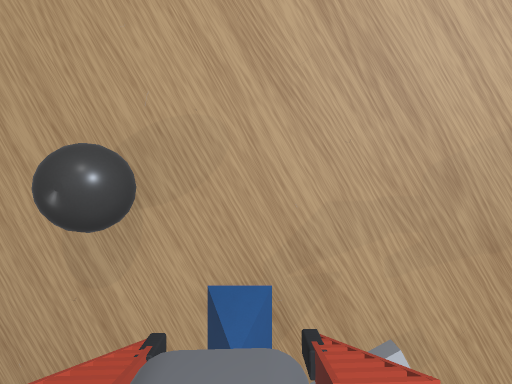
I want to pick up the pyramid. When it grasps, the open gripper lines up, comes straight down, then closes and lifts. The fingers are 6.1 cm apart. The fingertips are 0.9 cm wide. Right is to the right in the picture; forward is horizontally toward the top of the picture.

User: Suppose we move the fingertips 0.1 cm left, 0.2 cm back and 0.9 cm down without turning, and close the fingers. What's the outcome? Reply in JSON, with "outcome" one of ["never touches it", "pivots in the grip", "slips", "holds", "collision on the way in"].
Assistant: {"outcome": "holds"}

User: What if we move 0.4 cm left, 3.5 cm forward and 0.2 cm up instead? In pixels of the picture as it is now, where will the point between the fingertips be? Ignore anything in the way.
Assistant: (224, 267)

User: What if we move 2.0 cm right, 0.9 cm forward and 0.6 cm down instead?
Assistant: (276, 318)

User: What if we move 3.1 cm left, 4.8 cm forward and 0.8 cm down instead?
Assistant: (171, 234)

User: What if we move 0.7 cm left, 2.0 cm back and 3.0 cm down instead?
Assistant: (224, 351)

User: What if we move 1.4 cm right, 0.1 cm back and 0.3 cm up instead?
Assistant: (266, 349)

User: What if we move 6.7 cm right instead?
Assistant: (382, 342)
